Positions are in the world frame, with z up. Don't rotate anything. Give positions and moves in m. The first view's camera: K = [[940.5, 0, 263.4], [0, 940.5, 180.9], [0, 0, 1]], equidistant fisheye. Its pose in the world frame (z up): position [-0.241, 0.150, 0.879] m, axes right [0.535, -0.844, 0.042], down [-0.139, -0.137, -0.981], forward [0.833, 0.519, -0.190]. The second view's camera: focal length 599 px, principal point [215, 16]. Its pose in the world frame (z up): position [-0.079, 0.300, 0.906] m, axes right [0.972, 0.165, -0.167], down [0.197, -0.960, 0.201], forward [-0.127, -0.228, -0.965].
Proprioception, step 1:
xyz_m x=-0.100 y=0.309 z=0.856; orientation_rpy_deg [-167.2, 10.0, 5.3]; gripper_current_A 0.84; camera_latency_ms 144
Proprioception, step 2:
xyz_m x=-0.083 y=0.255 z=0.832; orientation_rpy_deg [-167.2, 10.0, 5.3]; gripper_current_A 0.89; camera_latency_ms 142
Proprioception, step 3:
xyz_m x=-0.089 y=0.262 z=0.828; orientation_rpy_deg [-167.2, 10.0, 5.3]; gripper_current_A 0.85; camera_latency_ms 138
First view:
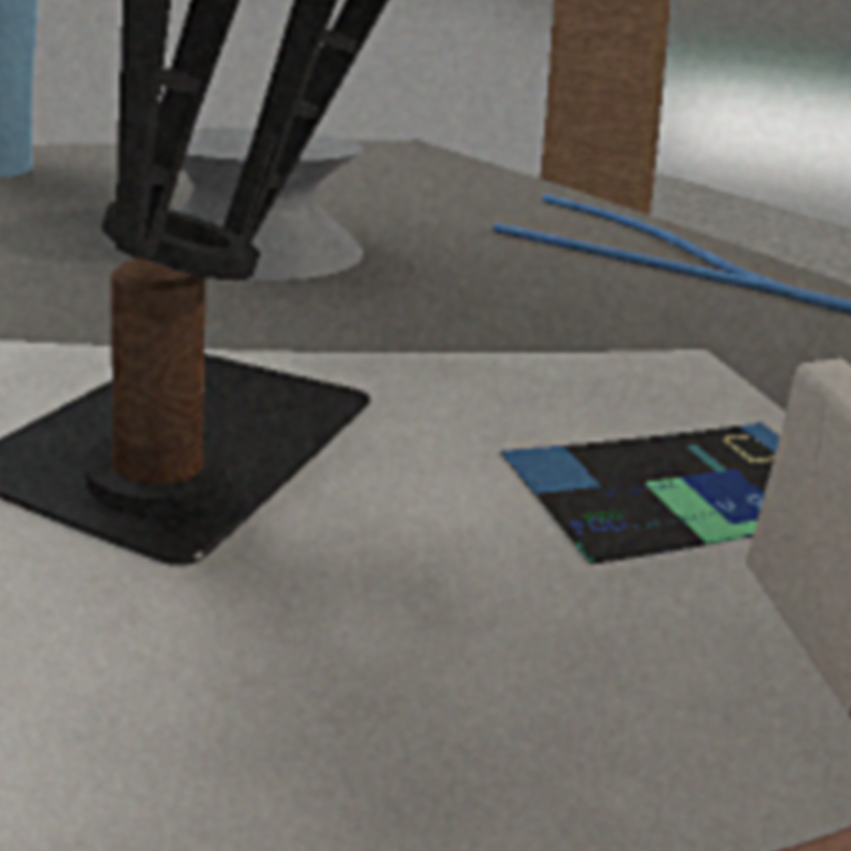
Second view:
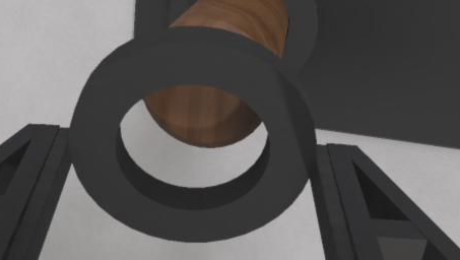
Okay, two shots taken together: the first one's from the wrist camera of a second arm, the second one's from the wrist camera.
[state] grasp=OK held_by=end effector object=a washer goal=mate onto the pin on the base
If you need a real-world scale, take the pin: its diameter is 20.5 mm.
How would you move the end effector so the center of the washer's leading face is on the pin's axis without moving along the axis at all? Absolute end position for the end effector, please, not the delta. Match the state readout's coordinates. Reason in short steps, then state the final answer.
Now at x=-0.089 y=0.262 z=0.828
Move by x=0.000 y=0.005 z=0.000
x: -0.089 + 0.000 = -0.089
y: 0.262 + 0.005 = 0.267
z: 0.828 + 0.000 = 0.828
Final answer: x=-0.089 y=0.267 z=0.828
